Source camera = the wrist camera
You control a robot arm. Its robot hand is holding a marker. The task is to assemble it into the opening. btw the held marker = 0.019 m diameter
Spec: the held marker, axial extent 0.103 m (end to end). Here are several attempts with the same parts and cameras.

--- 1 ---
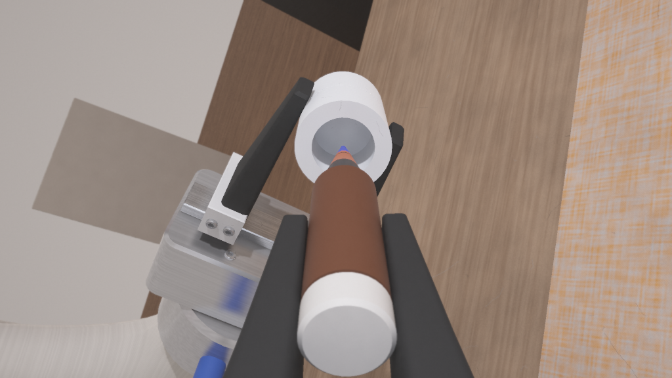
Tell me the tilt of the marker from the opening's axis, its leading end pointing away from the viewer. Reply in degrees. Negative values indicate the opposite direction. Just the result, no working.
0

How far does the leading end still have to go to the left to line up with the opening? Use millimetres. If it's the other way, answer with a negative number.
0.0
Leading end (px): [343, 148]
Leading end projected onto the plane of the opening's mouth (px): [343, 148]

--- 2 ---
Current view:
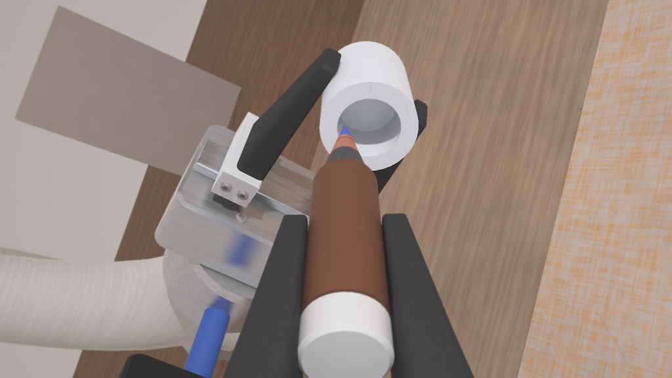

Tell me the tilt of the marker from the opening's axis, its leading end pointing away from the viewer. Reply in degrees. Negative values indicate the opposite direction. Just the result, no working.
+1

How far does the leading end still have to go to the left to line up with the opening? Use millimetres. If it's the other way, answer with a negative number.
-8.5
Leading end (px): [344, 129]
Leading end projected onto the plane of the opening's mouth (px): [344, 127]
